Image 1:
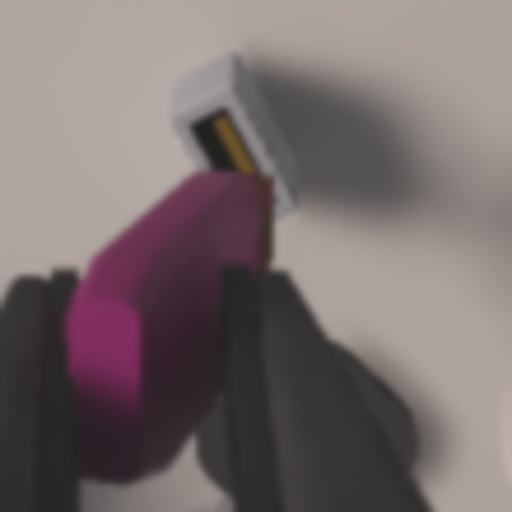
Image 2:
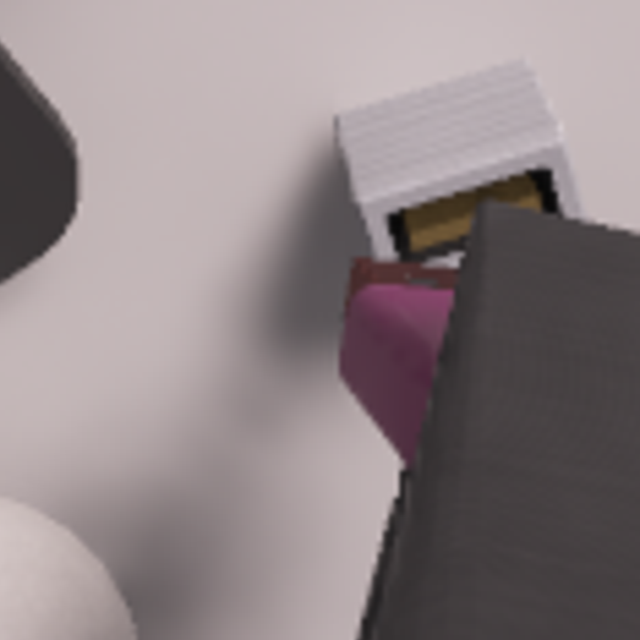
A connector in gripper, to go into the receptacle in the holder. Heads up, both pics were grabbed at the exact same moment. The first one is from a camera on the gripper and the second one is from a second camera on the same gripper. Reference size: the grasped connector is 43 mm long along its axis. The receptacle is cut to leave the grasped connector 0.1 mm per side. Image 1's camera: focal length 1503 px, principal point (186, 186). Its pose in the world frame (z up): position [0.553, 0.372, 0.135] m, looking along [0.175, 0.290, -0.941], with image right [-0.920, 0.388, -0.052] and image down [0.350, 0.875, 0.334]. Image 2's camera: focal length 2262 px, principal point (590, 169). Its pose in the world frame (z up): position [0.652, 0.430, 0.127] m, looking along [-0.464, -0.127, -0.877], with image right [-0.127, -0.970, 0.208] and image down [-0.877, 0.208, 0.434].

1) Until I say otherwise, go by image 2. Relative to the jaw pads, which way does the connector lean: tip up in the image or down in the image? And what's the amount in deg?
Unclear from this view: somewhere between 12 degrees down and 40 degrees down. I'd look again from closer, or from another side.

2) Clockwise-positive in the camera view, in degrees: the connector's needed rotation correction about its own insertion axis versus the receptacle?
-28°

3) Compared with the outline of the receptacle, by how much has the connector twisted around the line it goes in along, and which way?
Clockwise, 28°.
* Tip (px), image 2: (432, 296)
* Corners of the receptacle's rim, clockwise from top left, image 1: (186, 124), (226, 104), (280, 203), (240, 222)
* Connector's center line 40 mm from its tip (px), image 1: (119, 377)
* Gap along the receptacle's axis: 8.8 mm

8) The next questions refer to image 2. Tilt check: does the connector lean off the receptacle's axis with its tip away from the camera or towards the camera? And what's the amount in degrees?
Away, 10 degrees
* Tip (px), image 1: (252, 229)
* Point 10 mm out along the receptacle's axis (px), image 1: (231, 196)
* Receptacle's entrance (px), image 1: (233, 164)
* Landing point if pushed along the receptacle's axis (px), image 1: (253, 199)
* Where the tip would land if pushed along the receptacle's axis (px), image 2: (414, 236)
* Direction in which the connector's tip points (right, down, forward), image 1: [0.29, -0.25, 0.92]
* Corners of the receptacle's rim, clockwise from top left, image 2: (383, 214), (549, 163), (564, 220), (400, 270)

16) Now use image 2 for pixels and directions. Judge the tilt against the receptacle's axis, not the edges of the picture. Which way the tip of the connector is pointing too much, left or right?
It points too much to the left.

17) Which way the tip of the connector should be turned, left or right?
It should be turned to the right.
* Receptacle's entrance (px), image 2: (474, 217)
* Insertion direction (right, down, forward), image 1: [0.05, -0.33, 0.94]
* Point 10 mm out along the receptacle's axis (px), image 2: (498, 284)
